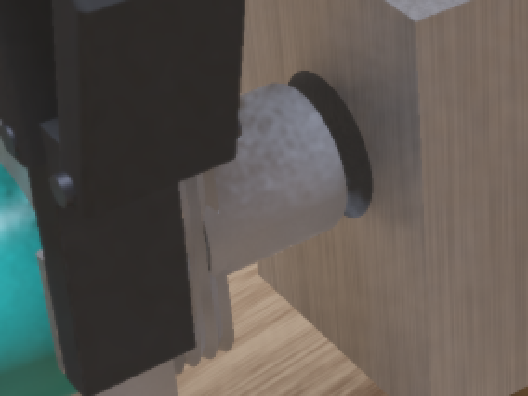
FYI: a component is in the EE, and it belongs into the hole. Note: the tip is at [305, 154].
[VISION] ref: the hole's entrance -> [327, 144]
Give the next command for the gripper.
It's lined up and straight, so slide it straight in.

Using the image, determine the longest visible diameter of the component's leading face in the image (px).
149 px

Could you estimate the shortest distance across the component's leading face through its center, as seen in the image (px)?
61 px

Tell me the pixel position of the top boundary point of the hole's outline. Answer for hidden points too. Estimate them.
[297, 72]

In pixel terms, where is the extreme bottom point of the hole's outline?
[358, 217]

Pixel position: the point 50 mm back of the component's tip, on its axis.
[41, 264]

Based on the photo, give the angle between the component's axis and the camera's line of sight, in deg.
66°

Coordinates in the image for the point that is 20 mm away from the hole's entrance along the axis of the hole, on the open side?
[229, 185]

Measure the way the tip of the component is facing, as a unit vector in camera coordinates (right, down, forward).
[0.77, -0.34, 0.54]

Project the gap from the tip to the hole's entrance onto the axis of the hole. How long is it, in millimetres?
5 mm

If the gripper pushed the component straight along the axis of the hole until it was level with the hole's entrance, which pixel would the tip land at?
[327, 144]

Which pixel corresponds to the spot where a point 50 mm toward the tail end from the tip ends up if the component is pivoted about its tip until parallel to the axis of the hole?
[42, 264]

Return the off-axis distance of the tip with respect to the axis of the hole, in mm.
0 mm

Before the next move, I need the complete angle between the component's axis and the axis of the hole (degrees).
0°
